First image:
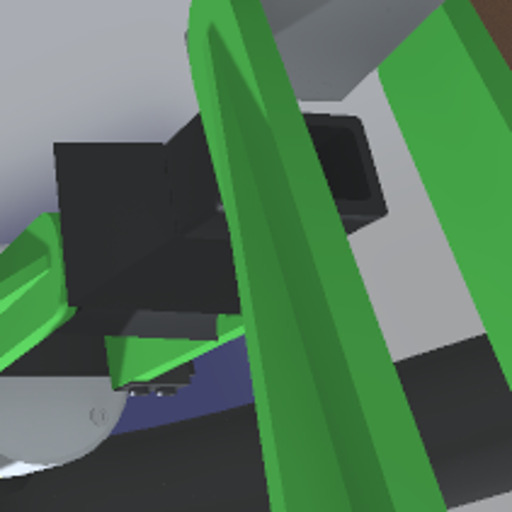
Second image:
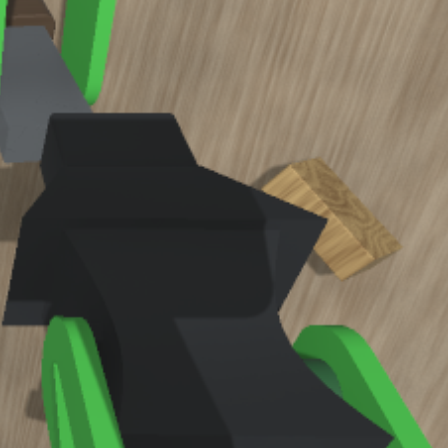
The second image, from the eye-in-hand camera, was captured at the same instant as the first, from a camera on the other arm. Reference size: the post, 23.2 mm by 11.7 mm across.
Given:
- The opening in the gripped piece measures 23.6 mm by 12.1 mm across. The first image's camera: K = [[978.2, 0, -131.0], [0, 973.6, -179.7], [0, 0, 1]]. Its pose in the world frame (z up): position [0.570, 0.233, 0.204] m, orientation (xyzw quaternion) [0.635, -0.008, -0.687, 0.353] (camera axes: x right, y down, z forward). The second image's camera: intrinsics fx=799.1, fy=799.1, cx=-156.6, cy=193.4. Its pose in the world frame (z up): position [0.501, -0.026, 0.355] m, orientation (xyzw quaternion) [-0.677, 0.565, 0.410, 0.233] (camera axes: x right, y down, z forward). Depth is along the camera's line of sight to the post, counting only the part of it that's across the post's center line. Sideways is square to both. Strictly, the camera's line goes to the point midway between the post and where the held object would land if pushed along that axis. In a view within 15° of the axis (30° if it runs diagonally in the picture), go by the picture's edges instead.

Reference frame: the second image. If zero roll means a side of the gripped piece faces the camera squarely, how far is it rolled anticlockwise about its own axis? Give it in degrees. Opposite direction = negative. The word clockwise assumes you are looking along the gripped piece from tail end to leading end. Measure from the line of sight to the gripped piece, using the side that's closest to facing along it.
-26
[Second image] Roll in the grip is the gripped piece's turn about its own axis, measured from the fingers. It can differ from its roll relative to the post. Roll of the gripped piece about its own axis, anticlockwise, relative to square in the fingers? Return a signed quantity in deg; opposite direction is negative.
2
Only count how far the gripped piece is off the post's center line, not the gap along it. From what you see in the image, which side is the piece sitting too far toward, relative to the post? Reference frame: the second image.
The right
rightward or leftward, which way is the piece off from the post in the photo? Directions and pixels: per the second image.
rightward
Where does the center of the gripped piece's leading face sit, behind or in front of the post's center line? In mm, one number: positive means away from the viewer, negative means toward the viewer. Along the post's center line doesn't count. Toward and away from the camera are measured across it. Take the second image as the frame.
-5.5
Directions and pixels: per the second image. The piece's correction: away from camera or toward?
Away from the camera.
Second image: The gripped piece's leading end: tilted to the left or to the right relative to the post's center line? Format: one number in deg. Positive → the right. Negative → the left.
6
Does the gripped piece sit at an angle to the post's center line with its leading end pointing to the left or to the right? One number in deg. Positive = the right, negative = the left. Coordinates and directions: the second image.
6
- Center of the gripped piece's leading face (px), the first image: (294, 159)
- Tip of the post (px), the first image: (262, 65)
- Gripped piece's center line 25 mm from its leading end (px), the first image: (231, 203)
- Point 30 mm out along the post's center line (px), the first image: (211, 130)
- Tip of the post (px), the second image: (50, 142)
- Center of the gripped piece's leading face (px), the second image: (104, 141)
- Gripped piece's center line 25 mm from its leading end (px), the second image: (131, 214)
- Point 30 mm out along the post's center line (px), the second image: (89, 224)
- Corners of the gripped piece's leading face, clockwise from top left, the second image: (49, 112), (175, 112), (156, 168), (38, 168)
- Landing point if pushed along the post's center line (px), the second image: (85, 107)
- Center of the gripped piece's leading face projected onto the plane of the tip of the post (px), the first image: (324, 130)
